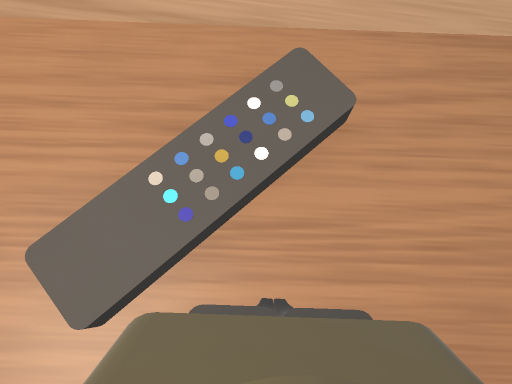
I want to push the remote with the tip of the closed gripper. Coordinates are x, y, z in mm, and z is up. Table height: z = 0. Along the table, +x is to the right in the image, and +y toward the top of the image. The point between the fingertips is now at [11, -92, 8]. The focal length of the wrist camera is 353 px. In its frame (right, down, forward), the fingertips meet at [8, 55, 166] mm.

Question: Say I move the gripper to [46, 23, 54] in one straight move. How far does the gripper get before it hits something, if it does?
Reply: All the way

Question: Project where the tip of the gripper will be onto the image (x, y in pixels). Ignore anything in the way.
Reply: [355, 37]

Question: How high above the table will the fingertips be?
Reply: 54 mm
